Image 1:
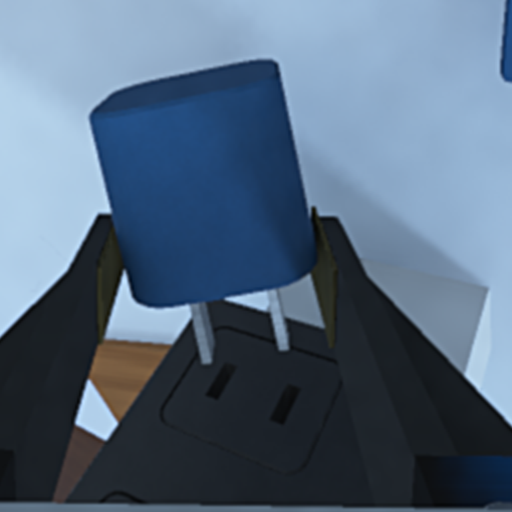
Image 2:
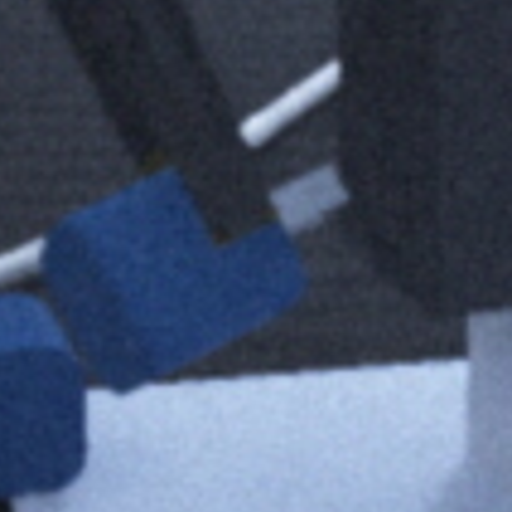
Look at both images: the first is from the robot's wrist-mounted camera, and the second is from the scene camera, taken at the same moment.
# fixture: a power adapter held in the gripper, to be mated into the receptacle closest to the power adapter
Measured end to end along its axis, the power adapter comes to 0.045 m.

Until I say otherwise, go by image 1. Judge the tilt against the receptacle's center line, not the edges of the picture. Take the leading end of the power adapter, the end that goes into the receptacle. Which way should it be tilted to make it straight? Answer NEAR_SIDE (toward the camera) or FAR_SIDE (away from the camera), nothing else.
FAR_SIDE

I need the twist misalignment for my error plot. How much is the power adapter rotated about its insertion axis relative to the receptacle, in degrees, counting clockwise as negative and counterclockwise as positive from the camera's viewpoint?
30.2°

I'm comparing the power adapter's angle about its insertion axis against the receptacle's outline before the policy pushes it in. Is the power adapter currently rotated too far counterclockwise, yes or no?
Yes.

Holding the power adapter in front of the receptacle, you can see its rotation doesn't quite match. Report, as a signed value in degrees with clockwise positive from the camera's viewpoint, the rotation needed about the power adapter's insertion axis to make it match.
+30.2 degrees

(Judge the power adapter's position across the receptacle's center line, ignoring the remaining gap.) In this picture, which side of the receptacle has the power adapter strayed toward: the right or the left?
It has strayed toward the right.

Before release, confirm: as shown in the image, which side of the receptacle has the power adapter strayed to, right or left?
Right

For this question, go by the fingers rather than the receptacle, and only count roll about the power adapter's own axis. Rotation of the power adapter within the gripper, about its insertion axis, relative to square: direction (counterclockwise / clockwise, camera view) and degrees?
clockwise, 3.2°

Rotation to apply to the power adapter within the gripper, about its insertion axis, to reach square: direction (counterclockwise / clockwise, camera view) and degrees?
counterclockwise, 3.2°

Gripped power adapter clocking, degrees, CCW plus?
-3.2°

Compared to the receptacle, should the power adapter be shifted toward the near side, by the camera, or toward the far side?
Toward the far side, 0.8 mm.

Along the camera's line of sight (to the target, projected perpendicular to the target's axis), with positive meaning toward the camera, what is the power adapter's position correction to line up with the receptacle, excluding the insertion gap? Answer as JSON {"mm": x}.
{"mm": -0.8}
